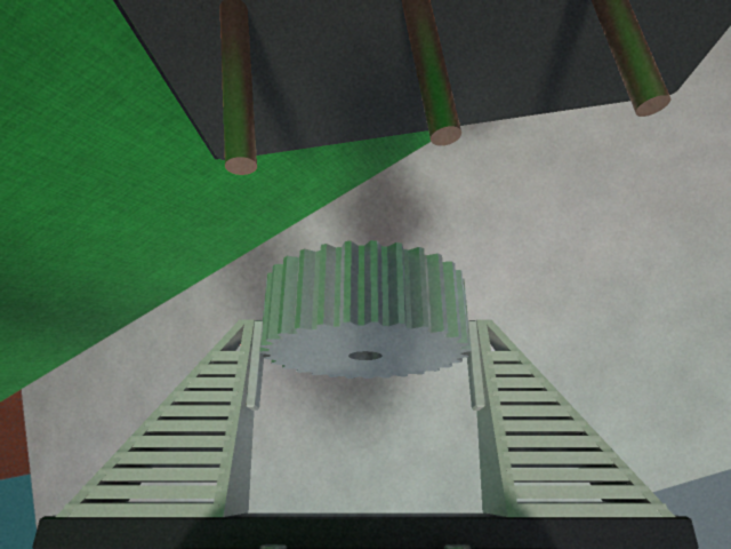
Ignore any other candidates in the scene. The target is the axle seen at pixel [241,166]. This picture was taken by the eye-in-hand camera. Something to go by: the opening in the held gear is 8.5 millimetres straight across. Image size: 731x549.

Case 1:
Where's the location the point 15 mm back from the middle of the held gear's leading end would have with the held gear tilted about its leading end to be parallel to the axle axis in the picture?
[372, 343]
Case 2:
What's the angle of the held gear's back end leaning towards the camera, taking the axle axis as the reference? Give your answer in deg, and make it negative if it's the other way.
5
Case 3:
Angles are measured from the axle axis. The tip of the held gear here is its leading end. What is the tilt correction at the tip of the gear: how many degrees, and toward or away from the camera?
5° toward the camera
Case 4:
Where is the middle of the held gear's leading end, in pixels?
[365, 287]
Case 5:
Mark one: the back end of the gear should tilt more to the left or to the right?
right
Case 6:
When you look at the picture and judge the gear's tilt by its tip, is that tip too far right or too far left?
The tip is too far right.
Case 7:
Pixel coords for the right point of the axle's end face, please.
[257, 165]
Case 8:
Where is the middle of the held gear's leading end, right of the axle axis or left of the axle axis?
Right
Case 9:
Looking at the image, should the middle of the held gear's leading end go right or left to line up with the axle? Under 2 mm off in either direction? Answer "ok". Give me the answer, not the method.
Left
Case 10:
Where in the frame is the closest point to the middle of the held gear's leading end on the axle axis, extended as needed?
[246, 288]
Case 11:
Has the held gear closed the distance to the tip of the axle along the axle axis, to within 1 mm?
No
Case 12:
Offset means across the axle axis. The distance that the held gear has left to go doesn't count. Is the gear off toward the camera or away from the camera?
away from the camera
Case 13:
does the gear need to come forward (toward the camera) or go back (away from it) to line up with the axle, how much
forward, 8.6 mm
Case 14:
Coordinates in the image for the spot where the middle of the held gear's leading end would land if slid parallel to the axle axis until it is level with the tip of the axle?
[350, 176]
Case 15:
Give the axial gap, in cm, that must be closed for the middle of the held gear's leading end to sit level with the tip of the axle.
3.43 cm
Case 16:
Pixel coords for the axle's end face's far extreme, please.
[243, 174]
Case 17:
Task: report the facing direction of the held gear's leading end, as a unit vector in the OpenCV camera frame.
[0.00, -0.91, 0.42]
